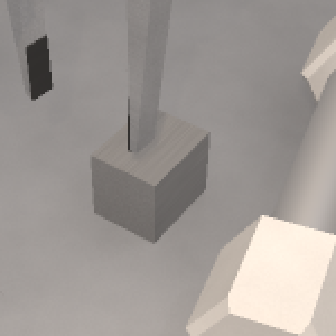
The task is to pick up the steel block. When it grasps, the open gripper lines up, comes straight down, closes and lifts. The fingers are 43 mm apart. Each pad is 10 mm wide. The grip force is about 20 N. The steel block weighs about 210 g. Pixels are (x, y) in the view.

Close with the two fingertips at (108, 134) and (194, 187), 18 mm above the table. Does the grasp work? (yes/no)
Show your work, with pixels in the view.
Way in: clear.
The fingers overlap it by 11 mm from their tips.
Width at the pads: 28 mm
Once gripped, the pads press on it about 5° from head-on.
Weight: about 210 g
Center of mass: (151, 173), 2 mm horizontally from the middle of where it's gripped
The pads can hold that.
Answer: yes
